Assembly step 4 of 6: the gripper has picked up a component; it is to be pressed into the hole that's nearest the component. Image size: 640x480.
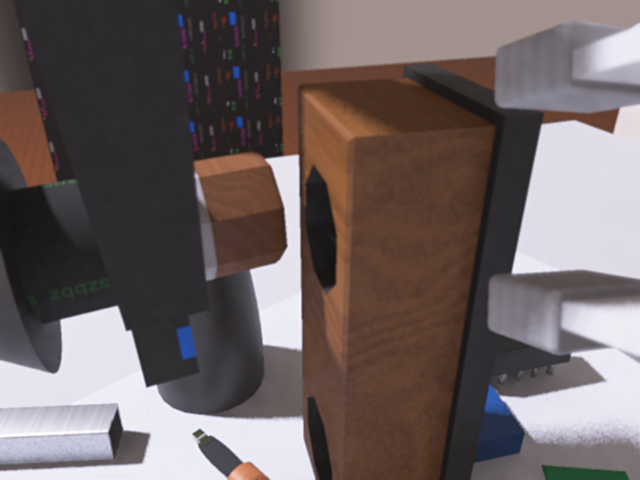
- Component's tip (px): (270, 207)
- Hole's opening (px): (319, 230)
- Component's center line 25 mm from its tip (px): (179, 225)
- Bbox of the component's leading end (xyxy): [254, 155, 287, 257]
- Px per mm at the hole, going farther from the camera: 0.9
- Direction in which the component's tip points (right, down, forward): [0.93, -0.22, 0.31]
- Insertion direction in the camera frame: [0.97, -0.12, 0.22]
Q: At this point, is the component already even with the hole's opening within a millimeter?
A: No
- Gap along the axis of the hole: 9 mm
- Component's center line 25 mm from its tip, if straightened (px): (177, 217)
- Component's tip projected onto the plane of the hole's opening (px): (302, 203)
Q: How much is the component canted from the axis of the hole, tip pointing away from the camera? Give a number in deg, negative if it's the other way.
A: 6
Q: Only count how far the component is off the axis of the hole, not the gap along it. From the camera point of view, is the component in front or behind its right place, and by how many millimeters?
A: Behind, 17 mm
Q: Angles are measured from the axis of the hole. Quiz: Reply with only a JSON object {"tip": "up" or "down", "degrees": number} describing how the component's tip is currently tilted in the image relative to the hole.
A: {"tip": "up", "degrees": 6}
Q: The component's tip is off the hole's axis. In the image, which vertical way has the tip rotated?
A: Up
